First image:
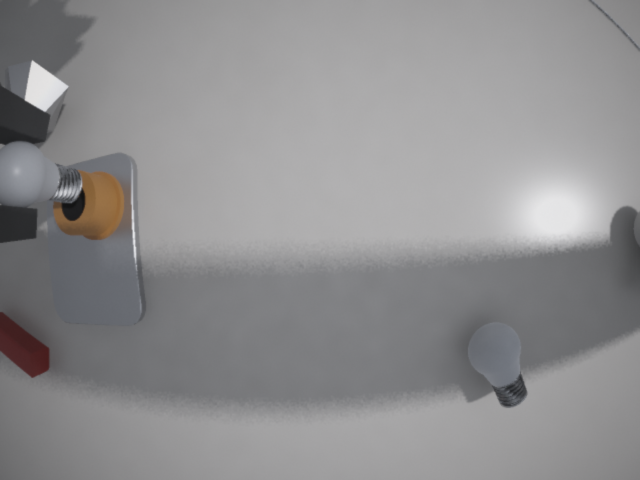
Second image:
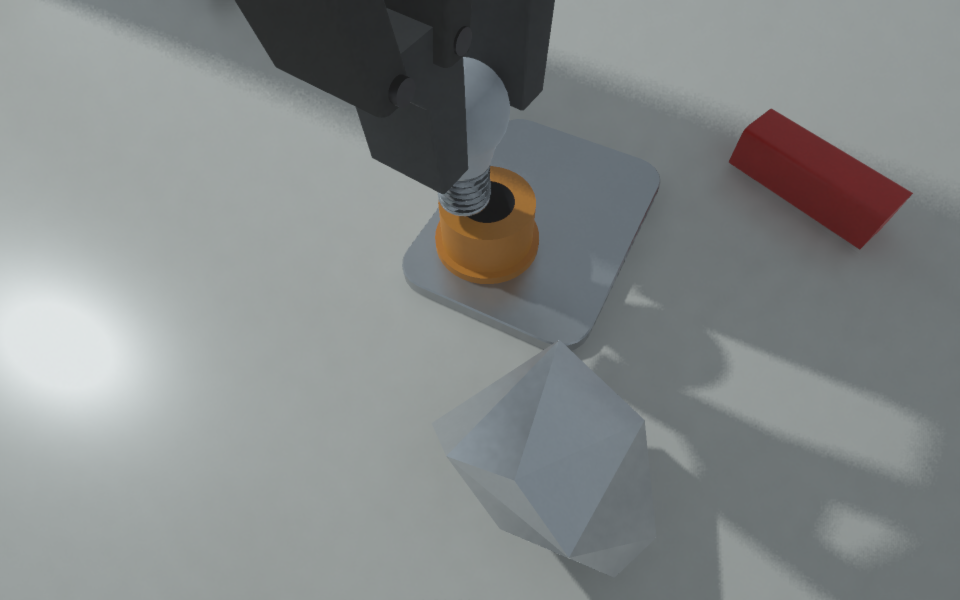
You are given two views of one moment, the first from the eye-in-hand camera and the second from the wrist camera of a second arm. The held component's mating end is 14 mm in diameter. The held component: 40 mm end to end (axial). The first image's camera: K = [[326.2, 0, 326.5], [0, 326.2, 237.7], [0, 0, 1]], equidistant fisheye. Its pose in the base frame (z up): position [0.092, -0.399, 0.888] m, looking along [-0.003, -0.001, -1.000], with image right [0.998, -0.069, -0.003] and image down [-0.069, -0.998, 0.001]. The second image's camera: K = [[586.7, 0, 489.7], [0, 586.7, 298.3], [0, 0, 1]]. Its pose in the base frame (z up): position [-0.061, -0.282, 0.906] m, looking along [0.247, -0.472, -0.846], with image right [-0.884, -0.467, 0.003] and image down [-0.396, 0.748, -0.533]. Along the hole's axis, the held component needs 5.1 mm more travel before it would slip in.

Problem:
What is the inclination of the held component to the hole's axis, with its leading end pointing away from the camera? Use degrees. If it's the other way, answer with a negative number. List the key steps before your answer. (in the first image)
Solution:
Leading end at (71, 185)
30 mm back along its center line: (15, 174)
If it were straight, that would be at (15, 174)
The difference has a component of 0.0 px nearer to the camera
At about 1.48 px/mm, that's 0.0 / 1.48 = 0.0 mm
Its back end leans asin(0.0 / 30) = 0° that way
Final answer: 0

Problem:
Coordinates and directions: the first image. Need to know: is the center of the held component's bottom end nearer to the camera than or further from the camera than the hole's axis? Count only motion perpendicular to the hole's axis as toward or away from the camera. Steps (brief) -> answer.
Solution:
The first image: leading end at (71, 185), hole at (73, 202)
The second image: leading end at (464, 197), hole at (487, 201)
Let g be the gap along the axis, d the offset away from the first image's camera, and s the offset downward in the first image
s ≈ -6.4 mm
In the first image it looks 1.8 mm out along the axis: 0.71 g + 0.7 d + 0.02 s = 1.8
In the second image it looks 1.0 mm out along the axis: 0.66 g - 0.5 d + 0.56 s = 1.0
Solving: g = 5.1 mm, d = -2.4 mm
Final answer: Nearer

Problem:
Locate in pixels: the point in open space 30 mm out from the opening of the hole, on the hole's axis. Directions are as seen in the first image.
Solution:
(19, 194)

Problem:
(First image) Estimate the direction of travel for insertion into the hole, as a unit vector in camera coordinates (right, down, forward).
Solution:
[0.00, 0.00, 1.00]

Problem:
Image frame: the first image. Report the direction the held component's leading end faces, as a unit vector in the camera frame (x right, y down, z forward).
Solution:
[0.00, 0.00, 1.00]

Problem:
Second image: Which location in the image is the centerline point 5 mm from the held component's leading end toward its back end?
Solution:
(463, 184)

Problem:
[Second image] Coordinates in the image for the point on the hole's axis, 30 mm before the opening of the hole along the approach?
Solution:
(486, 114)

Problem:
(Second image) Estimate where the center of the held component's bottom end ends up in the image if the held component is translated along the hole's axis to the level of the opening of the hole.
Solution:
(465, 210)

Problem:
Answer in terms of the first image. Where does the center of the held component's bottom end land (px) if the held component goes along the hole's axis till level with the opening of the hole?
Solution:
(79, 187)

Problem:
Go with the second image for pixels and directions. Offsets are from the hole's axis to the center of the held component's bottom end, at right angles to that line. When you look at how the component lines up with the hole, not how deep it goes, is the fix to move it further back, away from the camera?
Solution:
Yes

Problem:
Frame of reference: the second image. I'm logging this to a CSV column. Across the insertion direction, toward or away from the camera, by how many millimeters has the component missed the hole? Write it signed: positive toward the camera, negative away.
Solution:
3.0
